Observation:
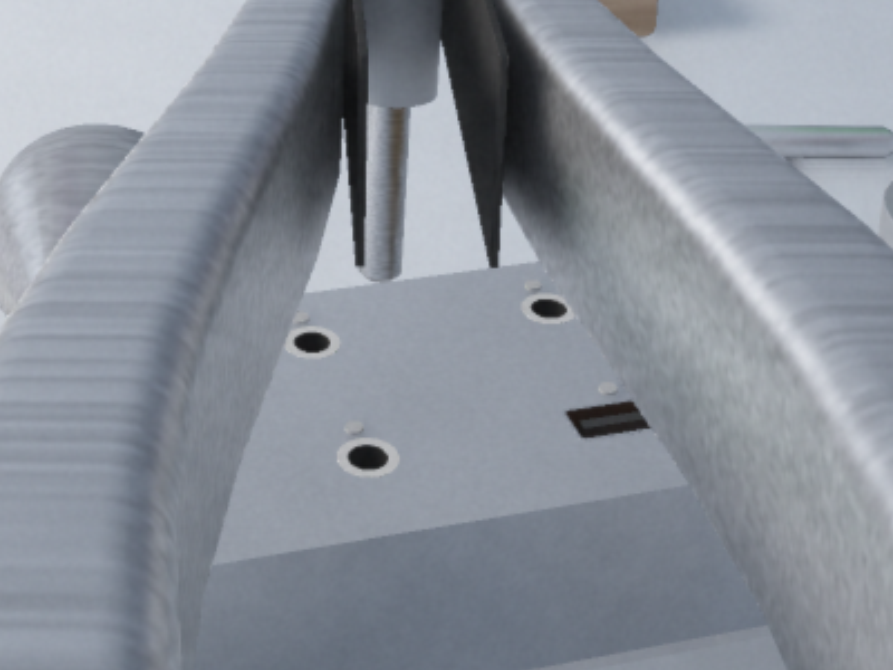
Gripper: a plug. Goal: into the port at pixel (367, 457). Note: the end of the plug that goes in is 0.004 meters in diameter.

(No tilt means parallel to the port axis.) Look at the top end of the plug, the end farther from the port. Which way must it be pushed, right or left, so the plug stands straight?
Left

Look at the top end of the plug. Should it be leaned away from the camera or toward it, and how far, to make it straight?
Toward the camera, 6 degrees

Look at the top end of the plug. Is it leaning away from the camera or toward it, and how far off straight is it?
Away from the camera, 6 degrees

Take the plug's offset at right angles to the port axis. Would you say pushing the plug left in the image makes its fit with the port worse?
No

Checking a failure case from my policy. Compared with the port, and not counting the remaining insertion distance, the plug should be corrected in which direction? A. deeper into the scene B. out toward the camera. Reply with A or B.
A

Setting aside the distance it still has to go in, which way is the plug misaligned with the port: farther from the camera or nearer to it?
Nearer

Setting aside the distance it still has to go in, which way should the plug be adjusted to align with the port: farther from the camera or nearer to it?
Farther
